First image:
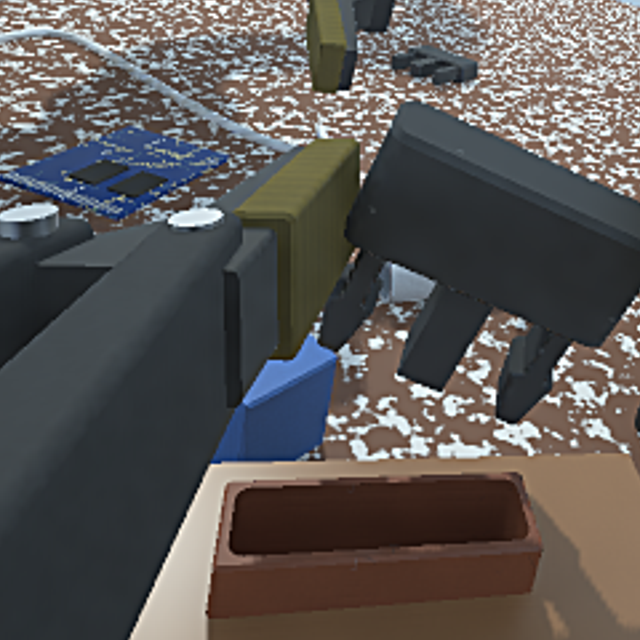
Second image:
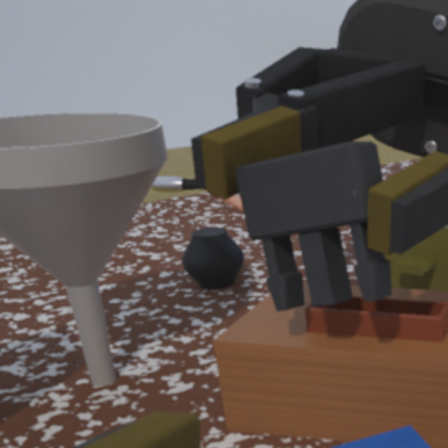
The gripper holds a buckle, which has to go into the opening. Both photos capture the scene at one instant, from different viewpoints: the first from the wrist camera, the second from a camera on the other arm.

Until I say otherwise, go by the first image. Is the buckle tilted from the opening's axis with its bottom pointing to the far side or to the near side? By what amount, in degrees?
far side, 10 deg

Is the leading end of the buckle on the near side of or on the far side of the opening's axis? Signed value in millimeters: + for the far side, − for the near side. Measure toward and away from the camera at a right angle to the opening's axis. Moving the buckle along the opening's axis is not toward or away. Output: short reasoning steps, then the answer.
The first image: bottom at [422, 364], opening at [385, 513]
The second image: bottom at [333, 303], opening at [378, 305]
Let g be the gap along the axis, d the offset away from the first image's camera, and s the offset to the right in the first image
s ≈ 1.0 mm
In the first image it looks 19.0 mm out along the axis: 0.68 g + 0.73 d = 19.0
In the second image it looks 1.1 mm out along the axis: 0.93 g - 0.31 d + 0.21 s = 1.1
Solving: g = 7.4 mm, d = 19.2 mm
So: 19.2

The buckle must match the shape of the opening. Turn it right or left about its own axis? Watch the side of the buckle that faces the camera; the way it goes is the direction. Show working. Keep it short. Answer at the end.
Across its bottom, its midline runs from [324, 323] to [517, 404]
Matched to the opening, that would run from [318, 346] to [515, 382]
So it's rolled about 15° left
So: right

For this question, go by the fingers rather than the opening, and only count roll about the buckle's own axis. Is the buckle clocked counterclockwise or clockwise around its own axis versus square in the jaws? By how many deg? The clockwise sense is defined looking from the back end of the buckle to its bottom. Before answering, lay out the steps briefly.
Across its bottom, its midline runs from [324, 323] to [517, 404]
Square in the fingers, that would run from [322, 328] to [517, 399]
So it's rolled about 4° clockwise
So: clockwise, 4 deg

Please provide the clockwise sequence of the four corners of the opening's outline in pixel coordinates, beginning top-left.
[236, 487], [514, 477], [532, 539], [226, 557]

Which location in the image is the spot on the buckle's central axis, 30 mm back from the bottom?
[510, 216]

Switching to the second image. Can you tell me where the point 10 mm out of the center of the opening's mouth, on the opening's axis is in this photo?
[376, 271]

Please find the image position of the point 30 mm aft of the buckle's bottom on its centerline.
[309, 185]

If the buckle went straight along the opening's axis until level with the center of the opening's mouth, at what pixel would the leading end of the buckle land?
[335, 329]

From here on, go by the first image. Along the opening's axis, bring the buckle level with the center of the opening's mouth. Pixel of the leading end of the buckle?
[413, 406]

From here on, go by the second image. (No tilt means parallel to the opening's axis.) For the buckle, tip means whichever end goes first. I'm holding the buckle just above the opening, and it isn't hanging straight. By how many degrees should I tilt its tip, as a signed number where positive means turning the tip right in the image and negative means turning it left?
-7°
